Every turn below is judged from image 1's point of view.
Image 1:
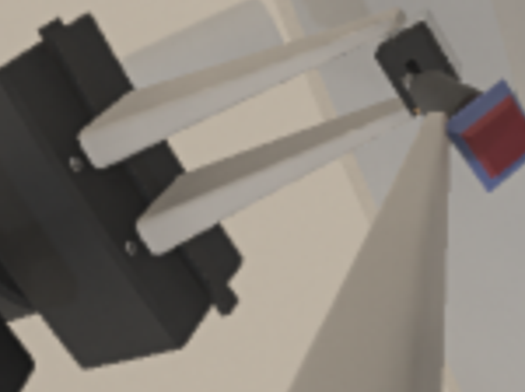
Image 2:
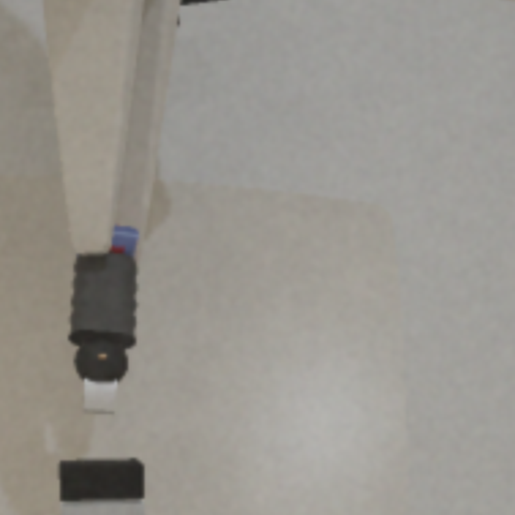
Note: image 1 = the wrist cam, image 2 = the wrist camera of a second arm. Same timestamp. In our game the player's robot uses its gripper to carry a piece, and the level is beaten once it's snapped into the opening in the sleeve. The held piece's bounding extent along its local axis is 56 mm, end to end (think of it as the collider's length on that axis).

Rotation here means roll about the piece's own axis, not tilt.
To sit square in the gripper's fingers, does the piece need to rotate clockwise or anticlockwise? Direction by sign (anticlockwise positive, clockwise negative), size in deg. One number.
-30

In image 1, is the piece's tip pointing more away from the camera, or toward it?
Away

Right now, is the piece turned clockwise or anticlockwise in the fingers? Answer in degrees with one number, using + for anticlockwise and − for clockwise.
30
